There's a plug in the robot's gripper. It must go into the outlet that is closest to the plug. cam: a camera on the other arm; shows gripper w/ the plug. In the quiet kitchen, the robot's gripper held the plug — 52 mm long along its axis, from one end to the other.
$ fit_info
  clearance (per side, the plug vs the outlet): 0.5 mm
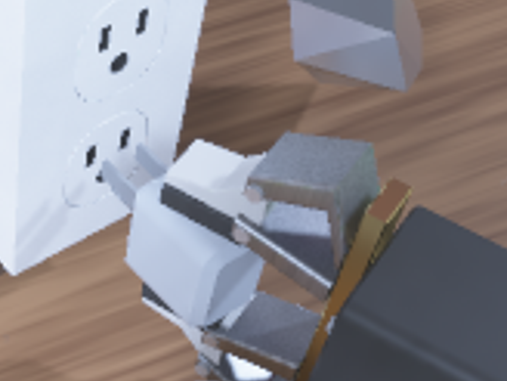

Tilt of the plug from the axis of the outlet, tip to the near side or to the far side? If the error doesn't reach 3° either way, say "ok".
ok
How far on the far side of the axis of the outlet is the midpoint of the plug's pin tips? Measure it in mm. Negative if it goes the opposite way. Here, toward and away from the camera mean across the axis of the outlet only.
-0.2
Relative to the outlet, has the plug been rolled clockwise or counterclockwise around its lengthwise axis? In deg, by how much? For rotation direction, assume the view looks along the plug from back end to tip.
0°
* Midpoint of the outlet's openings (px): (106, 160)
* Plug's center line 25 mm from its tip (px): (172, 223)
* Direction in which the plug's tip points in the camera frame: [-0.58, -0.67, 0.46]
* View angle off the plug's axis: 60°
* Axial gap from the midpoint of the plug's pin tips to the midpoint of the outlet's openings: 5.6 mm
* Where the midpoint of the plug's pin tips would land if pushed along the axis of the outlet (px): (106, 159)
